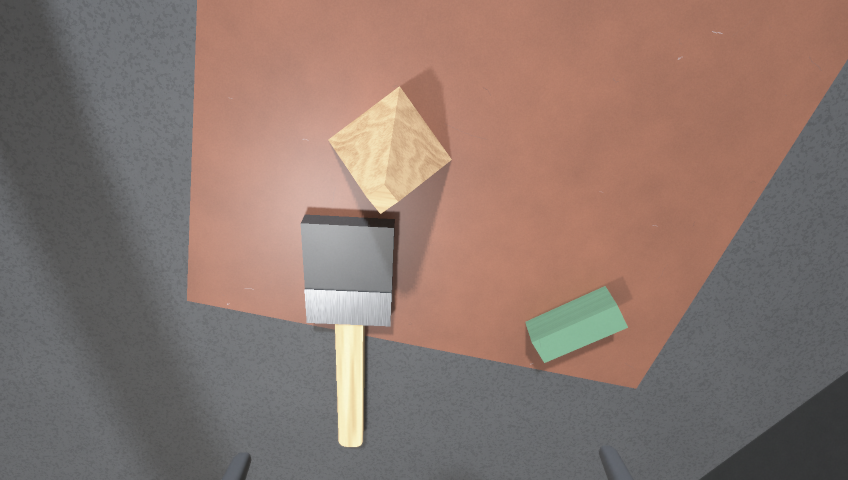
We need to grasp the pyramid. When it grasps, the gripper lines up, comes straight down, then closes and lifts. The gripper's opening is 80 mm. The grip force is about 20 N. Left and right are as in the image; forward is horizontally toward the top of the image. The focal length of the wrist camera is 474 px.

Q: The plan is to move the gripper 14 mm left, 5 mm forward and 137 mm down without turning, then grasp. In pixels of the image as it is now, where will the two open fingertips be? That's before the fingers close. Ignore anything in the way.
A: (309, 199) and (476, 197)

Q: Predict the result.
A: It slips out as the fingers close.

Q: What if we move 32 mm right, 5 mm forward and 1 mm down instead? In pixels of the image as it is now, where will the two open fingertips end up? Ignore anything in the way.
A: (390, 437) and (743, 431)

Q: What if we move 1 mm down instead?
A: (252, 451) and (597, 445)

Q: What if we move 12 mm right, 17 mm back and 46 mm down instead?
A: (339, 368) and (580, 363)

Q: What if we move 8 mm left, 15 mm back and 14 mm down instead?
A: (248, 447) and (544, 442)
